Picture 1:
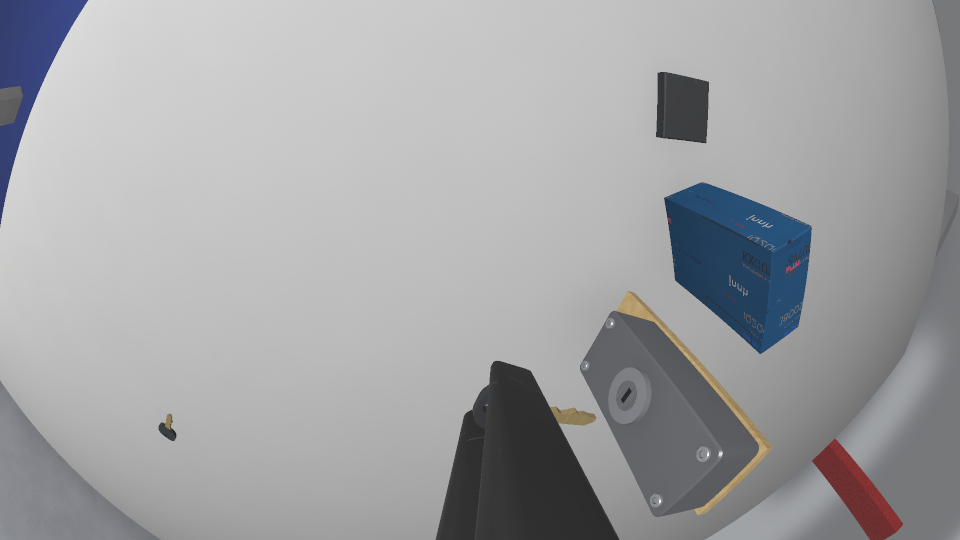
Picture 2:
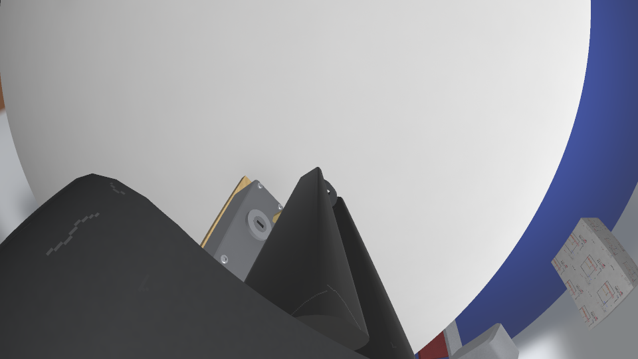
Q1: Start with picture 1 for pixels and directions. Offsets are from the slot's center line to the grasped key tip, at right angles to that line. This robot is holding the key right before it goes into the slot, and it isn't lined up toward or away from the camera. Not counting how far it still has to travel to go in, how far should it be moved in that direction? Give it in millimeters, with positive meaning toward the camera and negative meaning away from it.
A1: -6.7 mm
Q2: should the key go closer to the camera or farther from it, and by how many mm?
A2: farther from the camera, 6.7 mm
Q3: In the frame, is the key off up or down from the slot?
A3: down
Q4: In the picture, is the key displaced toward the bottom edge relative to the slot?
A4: Yes
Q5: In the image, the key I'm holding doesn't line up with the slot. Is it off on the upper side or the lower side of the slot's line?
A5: lower
